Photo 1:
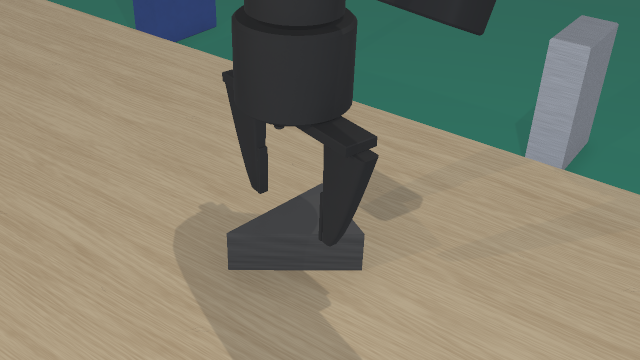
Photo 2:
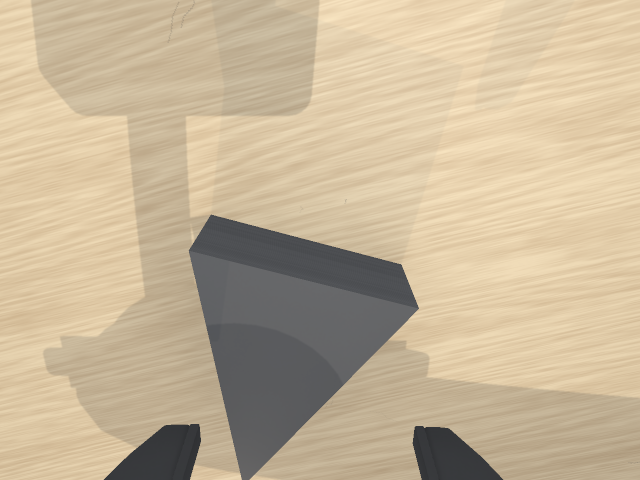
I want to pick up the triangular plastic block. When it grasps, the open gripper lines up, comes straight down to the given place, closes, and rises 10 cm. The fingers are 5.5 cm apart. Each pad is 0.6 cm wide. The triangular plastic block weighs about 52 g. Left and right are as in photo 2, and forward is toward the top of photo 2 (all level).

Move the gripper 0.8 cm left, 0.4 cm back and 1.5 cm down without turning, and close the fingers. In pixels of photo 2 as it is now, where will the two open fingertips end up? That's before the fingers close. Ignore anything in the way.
(187, 402) and (375, 404)

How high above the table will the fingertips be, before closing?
2.2 cm

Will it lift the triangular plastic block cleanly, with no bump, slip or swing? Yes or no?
Yes

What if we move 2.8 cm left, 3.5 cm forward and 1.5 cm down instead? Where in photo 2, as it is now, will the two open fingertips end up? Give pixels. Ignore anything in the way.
(92, 286) and (304, 289)

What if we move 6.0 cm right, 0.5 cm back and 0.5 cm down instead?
(427, 429) and (626, 431)
